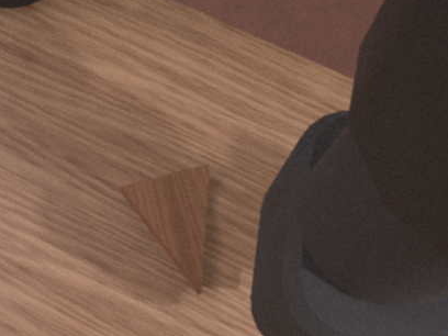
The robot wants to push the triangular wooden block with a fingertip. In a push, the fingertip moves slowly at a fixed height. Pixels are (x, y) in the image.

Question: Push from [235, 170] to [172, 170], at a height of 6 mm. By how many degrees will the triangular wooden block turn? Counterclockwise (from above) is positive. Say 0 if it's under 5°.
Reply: 39
